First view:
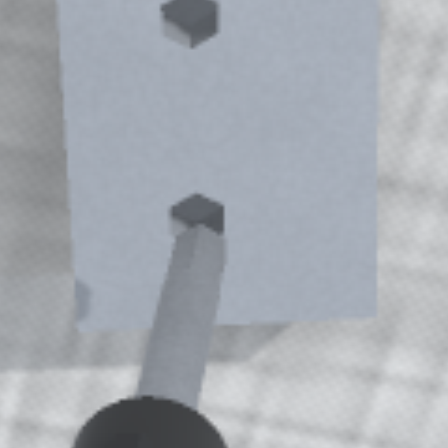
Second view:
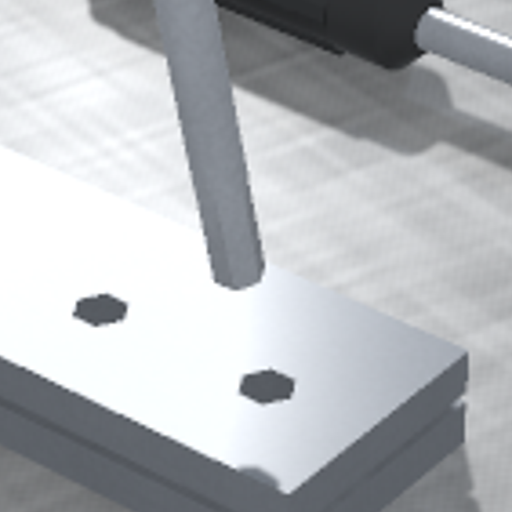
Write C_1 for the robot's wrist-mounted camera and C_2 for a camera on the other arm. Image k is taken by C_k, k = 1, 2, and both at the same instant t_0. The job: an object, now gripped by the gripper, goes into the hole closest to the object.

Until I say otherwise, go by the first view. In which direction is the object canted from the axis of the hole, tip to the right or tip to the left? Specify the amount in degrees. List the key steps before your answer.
Tip at (200, 248)
30 mm back along its center line: (165, 402)
If it were straight, that would be at (214, 436)
The difference has a component of 46.2 px to the left
At about 12.86 px/mm, that's 46.2 / 12.86 = 3.6 mm
Its rear end leans asin(3.6 / 30) = 7° that way, so its tip points to the right
=> 7° right
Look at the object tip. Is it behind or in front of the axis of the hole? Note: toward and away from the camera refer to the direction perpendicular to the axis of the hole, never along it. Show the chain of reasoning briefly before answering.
The first view: tip at (200, 248), hole at (196, 220)
The second view: tip at (240, 276), hole at (266, 386)
Let g be the gap along the axis, d the offset away from the first view's camera, and s the offset to the right in the first view
s ≈ 0.2 mm
In the first view it looks 2.5 mm out along the axis: 0.48 g + 0.88 d = 2.5
In the second view it looks 9.9 mm out along the axis: 0.81 g - 0.34 d + 0.48 s = 9.9
Solving: g = 10.8 mm, d = -3.1 mm
=> in front
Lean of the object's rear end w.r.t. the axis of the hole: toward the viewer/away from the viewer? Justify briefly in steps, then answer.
Tip at (200, 248)
30 mm back along its center line: (165, 402)
If it were straight, that would be at (214, 436)
The difference has a component of 35.0 px toward the viewer
At about 10.7 px/mm, that's 35.0 / 10.7 = 3.3 mm
Its rear end leans asin(3.3 / 30) = 6° that way, so its tip points away from the viewer
=> toward
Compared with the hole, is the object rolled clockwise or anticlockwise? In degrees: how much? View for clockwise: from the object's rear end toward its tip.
2° clockwise
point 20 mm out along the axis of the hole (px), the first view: (205, 333)
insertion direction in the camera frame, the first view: [0.06, -0.55, 0.83]
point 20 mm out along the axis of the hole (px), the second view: (267, 201)
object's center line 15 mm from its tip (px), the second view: (211, 136)
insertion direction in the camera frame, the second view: [-0.02, 0.76, 0.65]
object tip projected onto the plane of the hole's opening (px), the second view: (240, 374)
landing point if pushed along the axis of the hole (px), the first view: (196, 190)
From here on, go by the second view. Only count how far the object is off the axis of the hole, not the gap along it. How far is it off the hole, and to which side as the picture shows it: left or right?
2.4 mm to the left
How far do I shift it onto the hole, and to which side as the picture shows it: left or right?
2.4 mm to the right
